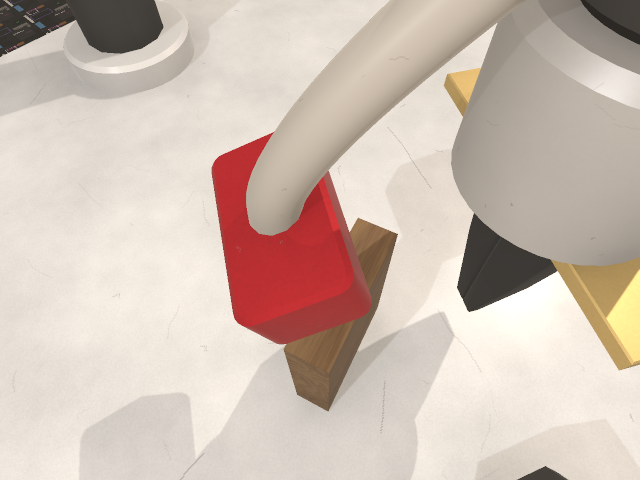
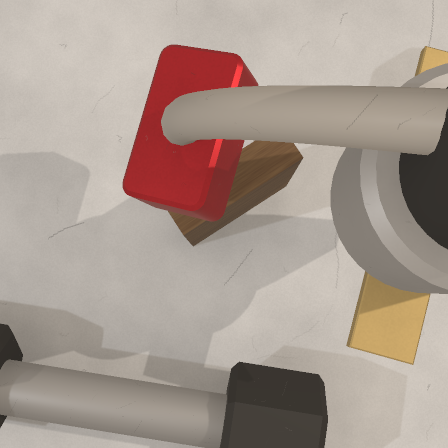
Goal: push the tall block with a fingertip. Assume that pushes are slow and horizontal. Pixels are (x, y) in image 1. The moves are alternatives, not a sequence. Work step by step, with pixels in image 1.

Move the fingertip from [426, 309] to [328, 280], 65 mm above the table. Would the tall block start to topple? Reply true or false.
Center of mass: [341, 323]
The push is 65 mm up, and the edge of the base is 9 mm past the center of mass.
Tipping takes table friction over about 0.1, and most tables have more.
Answer: true

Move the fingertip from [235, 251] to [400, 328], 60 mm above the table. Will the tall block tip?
Center of mass: [341, 323]
The push is 60 mm up, and the edge of the base is 8 mm past the center of mass.
Tipping takes table friction over about 0.1, and most tables have more.
Answer: Yes
